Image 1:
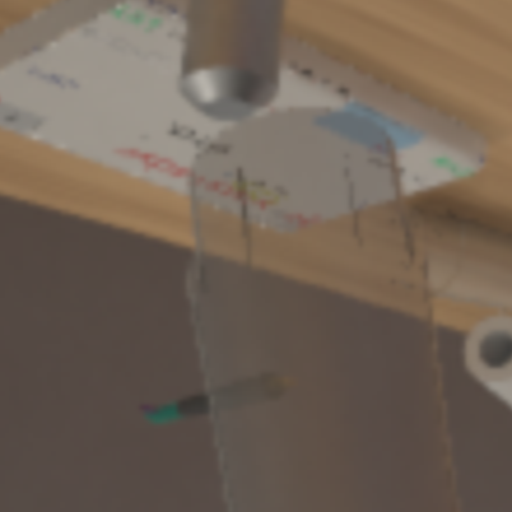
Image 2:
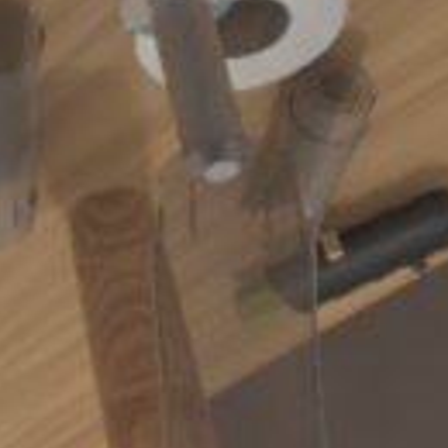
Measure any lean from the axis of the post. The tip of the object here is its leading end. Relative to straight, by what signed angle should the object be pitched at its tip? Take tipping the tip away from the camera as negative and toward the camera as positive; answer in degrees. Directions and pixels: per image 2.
+13°
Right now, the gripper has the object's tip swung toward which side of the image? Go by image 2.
Right
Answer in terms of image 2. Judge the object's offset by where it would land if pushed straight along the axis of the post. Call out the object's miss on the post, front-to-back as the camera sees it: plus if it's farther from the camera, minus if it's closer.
-6 mm
